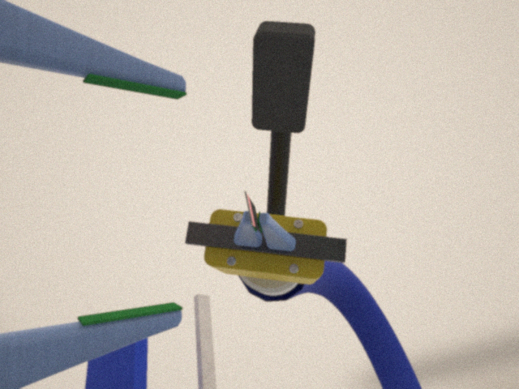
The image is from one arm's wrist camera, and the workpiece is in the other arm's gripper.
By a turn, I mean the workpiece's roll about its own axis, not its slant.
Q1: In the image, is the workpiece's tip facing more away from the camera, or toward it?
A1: toward

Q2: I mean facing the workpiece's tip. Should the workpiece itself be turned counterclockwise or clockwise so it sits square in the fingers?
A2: clockwise
